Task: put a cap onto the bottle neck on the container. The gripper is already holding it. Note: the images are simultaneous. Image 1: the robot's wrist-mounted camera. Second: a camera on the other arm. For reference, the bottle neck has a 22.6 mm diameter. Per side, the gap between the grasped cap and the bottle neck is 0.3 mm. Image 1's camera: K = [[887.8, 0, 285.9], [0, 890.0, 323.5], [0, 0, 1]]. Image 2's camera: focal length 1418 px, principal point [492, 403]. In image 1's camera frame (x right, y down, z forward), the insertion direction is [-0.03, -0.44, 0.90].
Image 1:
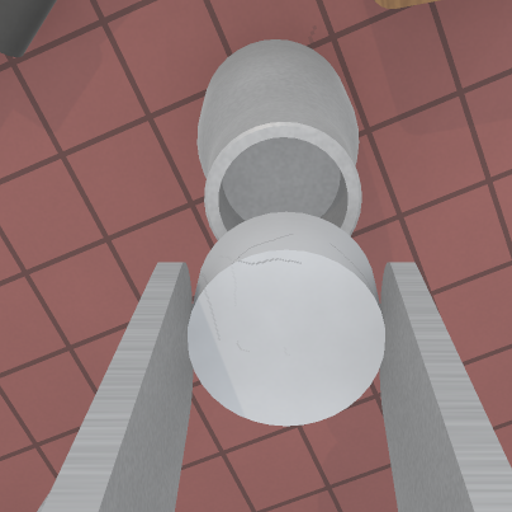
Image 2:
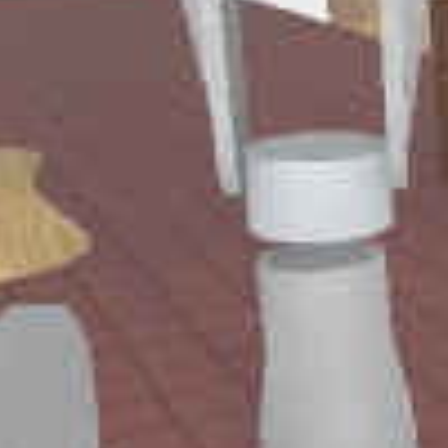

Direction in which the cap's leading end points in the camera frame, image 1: [0.00, -0.45, 0.89]
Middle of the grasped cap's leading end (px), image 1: [286, 296]
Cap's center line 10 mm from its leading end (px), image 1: [286, 326]
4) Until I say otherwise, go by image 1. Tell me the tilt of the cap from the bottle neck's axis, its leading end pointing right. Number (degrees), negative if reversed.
2
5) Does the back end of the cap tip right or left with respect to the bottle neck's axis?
Left
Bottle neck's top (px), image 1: [283, 201]
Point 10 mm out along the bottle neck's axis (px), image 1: [285, 225]
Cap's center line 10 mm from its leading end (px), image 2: [318, 171]
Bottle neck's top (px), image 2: [320, 254]
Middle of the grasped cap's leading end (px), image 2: [321, 224]
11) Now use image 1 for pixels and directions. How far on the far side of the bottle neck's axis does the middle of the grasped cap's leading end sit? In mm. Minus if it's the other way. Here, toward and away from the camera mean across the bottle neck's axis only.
14
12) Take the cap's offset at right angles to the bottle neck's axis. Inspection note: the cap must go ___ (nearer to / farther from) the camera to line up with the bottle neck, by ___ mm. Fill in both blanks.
Nearer to, 14 mm
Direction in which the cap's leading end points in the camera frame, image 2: [0.02, 0.93, 0.38]
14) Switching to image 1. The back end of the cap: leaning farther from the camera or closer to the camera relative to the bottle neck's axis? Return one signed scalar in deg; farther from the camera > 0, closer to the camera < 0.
1
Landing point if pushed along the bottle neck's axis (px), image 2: [322, 232]
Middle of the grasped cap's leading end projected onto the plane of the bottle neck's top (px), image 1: [286, 292]
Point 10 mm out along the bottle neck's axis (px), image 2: [314, 198]
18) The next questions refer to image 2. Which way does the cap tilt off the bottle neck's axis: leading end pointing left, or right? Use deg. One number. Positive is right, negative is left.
-2
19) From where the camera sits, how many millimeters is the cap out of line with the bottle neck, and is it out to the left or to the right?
1 mm, to the right
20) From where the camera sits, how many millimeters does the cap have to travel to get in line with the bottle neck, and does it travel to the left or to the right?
1 mm, to the left
